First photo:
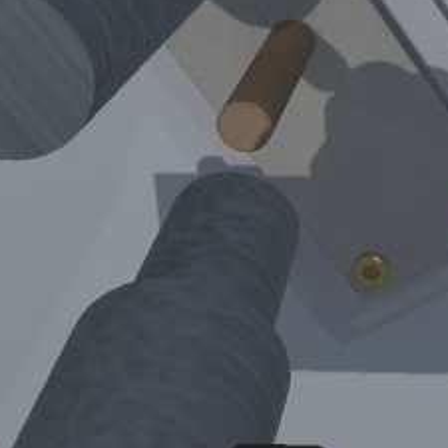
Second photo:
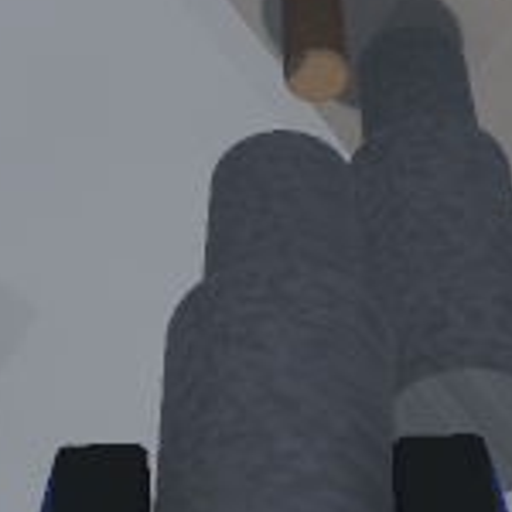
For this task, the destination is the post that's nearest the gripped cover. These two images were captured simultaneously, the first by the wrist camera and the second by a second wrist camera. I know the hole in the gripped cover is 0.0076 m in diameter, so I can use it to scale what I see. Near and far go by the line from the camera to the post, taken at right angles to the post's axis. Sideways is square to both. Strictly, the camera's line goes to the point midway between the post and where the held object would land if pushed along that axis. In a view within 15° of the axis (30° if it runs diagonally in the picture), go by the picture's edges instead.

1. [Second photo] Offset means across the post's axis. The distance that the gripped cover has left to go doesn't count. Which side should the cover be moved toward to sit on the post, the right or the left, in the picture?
right
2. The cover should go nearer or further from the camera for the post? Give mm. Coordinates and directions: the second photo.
Further, 1.9 mm.
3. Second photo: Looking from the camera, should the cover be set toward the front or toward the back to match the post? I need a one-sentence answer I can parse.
It should be set toward the back.
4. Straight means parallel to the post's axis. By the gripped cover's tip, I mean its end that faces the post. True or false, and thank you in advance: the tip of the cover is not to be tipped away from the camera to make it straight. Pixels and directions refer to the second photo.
True
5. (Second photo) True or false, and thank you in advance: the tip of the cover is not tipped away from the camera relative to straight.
False
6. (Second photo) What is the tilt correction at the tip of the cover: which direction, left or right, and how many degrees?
Left, 2°
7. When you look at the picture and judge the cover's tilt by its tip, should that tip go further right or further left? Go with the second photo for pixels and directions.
The tip should go further left.
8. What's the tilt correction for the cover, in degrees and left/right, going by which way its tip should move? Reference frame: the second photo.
2° left
